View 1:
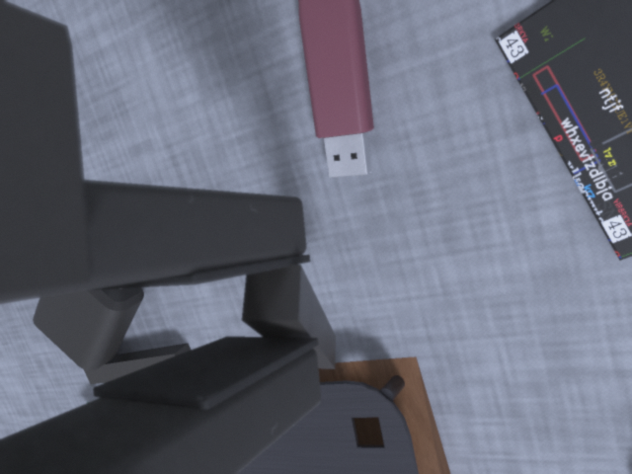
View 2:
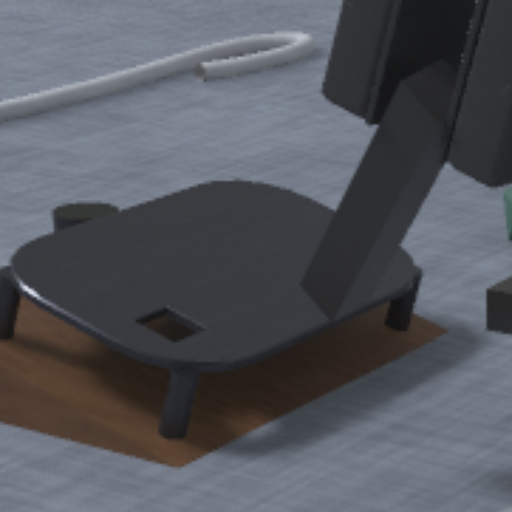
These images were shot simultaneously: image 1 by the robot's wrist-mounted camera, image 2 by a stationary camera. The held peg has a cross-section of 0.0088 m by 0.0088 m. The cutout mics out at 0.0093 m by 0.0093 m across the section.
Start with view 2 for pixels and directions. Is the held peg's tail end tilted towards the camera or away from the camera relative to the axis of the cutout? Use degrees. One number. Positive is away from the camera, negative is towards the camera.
-31
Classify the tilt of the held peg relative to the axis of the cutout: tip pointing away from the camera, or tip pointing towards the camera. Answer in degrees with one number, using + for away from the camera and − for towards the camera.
31
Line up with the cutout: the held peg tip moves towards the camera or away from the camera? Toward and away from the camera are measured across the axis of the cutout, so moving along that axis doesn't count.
Away
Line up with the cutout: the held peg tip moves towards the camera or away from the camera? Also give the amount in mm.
Away, 16.7 mm
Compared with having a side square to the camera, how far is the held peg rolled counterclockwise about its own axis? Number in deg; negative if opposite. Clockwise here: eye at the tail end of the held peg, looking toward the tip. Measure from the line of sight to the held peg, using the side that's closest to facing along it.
-26
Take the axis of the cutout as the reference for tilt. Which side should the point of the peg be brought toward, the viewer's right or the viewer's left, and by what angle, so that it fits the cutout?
The viewer's right, 7°
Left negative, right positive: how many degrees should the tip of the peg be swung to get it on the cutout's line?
7°
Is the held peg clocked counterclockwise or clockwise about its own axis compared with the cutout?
Clockwise
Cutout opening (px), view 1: (367, 432)
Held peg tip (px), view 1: (319, 351)
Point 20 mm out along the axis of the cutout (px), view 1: (341, 464)
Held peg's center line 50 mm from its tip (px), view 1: (283, 306)
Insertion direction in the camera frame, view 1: [0.45, -0.03, 0.89]
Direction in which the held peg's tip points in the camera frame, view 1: [0.13, 0.40, 0.91]
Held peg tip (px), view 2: (334, 292)
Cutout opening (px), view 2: (170, 324)
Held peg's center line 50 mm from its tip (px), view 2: (423, 123)
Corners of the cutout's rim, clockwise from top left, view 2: (134, 319), (167, 306), (206, 328), (174, 341)
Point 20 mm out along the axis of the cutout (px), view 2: (193, 224)
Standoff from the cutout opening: 21.2 mm
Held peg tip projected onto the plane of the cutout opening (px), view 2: (307, 400)
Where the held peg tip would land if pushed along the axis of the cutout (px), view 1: (349, 333)
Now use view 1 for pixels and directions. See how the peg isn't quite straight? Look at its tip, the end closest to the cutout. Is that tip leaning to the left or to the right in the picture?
Left
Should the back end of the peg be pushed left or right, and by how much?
Left, 17°
